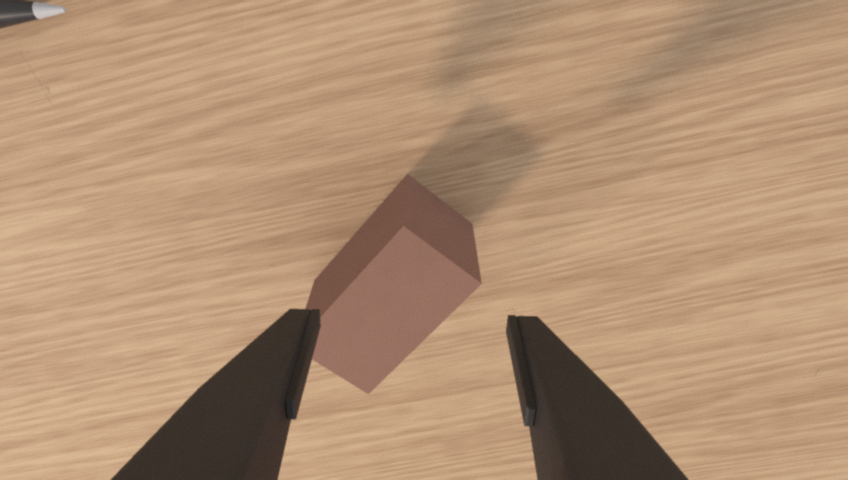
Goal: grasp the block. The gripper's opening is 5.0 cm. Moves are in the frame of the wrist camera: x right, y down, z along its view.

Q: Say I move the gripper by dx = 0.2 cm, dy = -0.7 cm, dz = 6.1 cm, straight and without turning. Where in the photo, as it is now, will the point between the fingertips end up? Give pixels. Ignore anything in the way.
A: [422, 278]

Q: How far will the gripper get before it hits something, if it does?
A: About 2.7 cm

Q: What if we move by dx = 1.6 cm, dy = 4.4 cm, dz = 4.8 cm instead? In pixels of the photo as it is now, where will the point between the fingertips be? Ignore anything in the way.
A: [462, 427]

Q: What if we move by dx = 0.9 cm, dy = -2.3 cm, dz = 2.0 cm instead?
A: [443, 236]
